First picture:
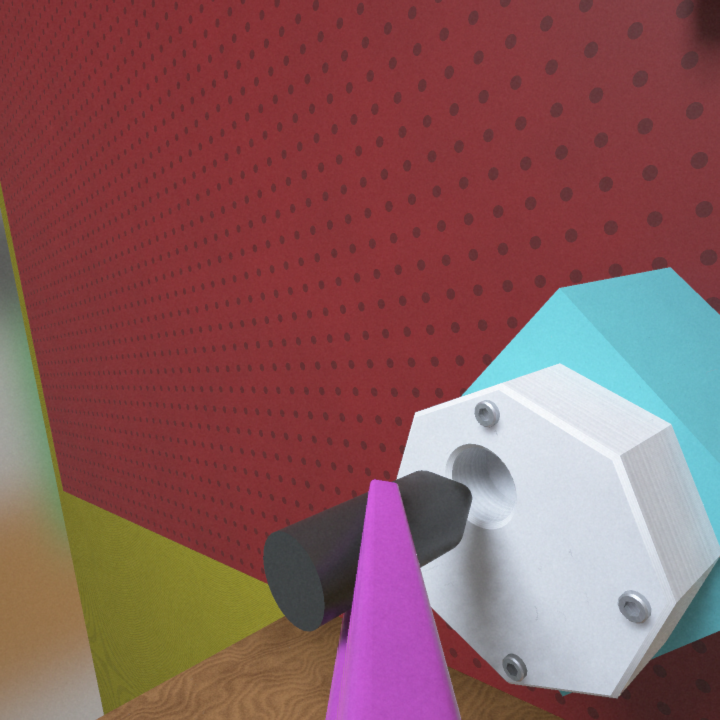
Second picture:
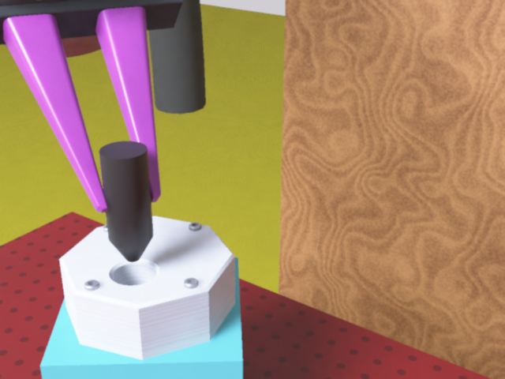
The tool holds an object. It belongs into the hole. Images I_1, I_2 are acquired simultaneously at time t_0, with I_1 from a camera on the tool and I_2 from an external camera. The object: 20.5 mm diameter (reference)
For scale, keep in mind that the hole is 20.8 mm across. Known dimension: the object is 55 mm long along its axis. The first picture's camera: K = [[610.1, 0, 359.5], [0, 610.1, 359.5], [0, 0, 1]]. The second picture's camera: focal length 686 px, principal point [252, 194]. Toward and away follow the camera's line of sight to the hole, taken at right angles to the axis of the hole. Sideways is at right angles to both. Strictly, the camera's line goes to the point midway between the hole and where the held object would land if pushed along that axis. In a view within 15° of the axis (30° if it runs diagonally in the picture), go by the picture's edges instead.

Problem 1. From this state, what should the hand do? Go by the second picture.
It's lined up and straight, so push it straight in.
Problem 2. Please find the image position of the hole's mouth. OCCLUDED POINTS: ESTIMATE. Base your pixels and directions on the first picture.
[479, 486]
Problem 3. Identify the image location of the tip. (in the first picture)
[462, 494]
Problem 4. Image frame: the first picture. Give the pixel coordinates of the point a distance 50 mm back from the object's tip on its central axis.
[310, 571]
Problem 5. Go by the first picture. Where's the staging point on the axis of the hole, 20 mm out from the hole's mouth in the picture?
[429, 511]
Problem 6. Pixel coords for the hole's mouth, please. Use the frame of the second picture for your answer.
[134, 271]
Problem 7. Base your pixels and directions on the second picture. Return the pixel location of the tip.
[133, 258]
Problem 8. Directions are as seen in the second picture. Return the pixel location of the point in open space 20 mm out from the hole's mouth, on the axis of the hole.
[131, 234]
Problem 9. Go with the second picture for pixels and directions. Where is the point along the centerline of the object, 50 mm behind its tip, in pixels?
[124, 159]
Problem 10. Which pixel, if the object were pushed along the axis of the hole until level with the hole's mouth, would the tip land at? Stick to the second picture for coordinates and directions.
[134, 271]
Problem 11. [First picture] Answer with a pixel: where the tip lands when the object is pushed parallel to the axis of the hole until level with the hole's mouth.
[479, 486]
